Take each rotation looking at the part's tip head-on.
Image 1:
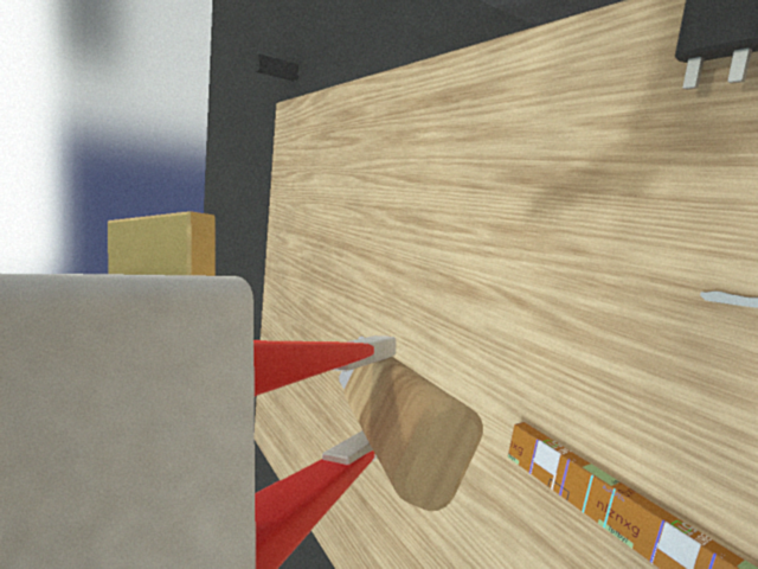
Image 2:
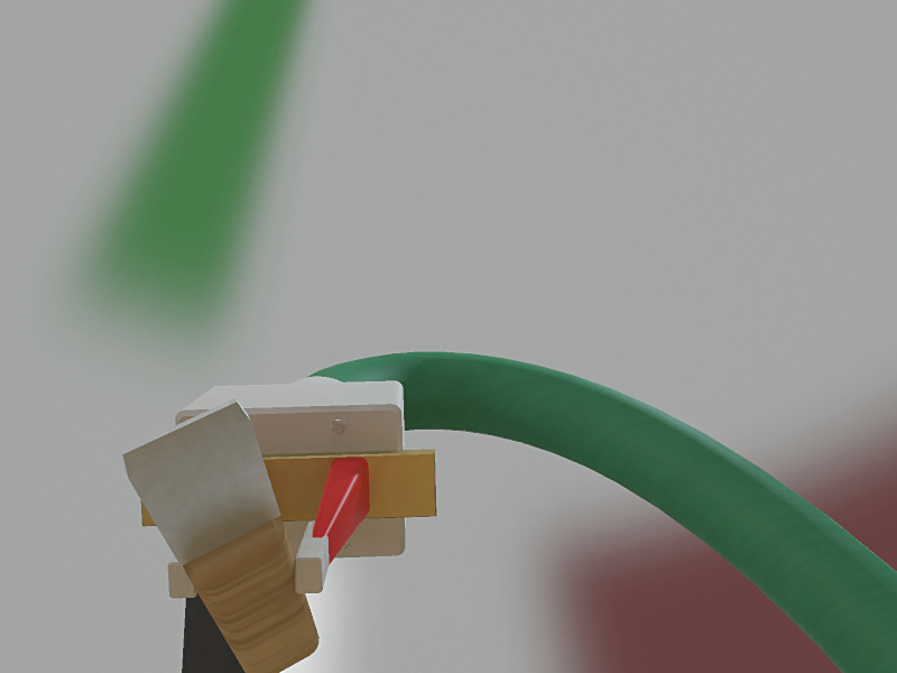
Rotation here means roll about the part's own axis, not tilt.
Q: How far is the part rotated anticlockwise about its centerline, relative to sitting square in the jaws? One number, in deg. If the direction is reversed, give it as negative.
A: +28
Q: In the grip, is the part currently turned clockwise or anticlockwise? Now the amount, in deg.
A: 28° anticlockwise
